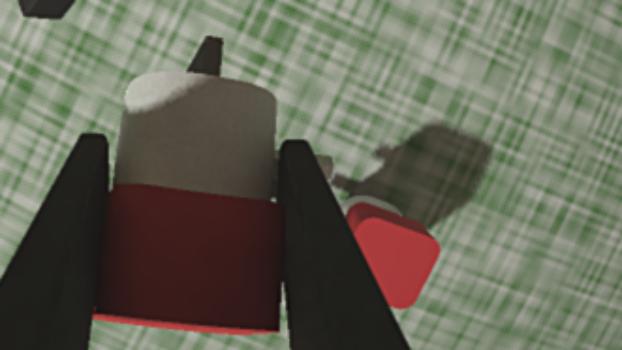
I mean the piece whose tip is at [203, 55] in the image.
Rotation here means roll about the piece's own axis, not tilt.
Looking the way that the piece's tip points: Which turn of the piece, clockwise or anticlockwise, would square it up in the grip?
Anticlockwise
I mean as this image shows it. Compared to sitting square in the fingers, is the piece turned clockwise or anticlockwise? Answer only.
Clockwise
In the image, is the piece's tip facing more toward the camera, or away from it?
Away
